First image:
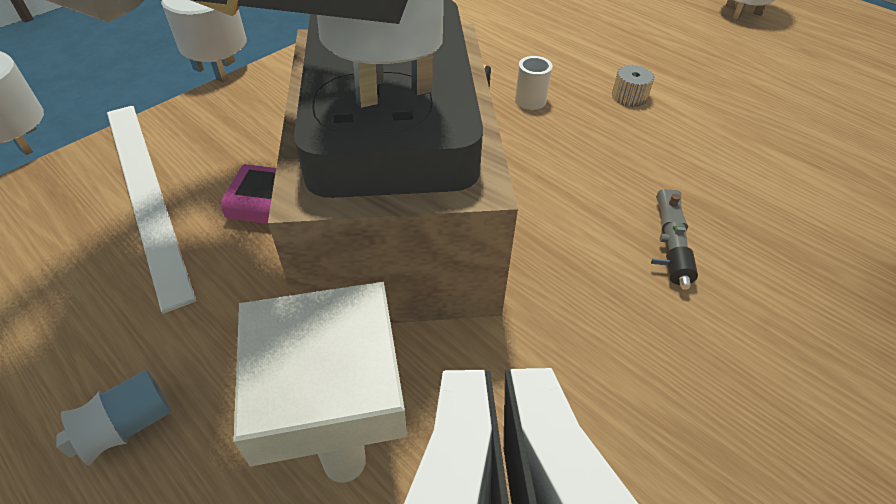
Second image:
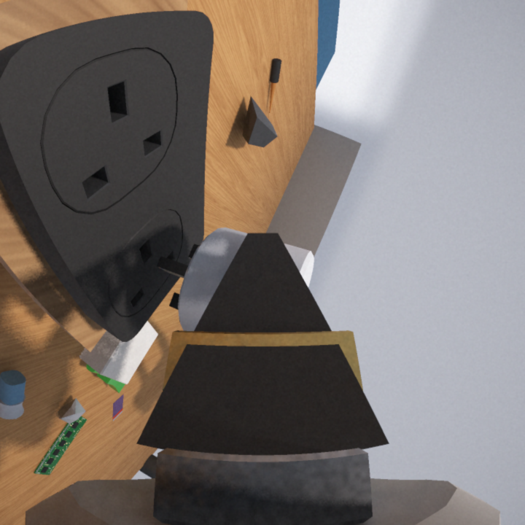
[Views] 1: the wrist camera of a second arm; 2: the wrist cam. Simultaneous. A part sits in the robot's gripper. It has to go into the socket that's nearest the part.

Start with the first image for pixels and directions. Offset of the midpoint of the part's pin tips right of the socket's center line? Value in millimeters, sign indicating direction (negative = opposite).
4.3
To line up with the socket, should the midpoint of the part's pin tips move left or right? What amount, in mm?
Left, 4.3 mm
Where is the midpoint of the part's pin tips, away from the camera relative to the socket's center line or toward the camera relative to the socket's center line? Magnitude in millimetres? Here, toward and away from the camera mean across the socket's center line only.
Toward, 3.3 mm
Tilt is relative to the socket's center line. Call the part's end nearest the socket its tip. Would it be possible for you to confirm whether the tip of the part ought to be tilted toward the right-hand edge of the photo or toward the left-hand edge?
It ought to be tilted toward the right-hand edge.
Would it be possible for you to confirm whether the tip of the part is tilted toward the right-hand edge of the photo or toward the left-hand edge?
It is tilted toward the left-hand edge.
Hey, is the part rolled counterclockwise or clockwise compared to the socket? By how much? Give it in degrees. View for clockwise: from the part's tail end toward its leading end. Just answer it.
Counterclockwise, 26°
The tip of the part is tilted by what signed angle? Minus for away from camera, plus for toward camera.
+10°
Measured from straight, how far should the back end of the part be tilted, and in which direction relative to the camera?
10°, toward the camera
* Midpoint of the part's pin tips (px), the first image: [383, 89]
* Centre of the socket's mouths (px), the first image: [372, 101]
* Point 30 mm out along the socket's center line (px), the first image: [365, 26]
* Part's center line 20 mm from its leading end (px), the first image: [381, 34]
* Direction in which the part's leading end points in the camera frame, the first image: [-0.03, 0.77, 0.63]
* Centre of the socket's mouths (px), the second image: [150, 264]
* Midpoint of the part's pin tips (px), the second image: [172, 269]
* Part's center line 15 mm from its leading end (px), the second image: [204, 281]
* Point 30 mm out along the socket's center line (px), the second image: [216, 299]
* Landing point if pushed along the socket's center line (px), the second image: [157, 261]
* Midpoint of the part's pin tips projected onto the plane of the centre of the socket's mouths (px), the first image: [384, 105]
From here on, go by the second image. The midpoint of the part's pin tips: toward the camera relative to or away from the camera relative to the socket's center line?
Away
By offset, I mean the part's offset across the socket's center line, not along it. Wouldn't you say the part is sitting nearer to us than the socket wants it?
No
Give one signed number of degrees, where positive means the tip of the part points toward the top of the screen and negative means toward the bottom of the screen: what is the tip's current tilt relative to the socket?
-6
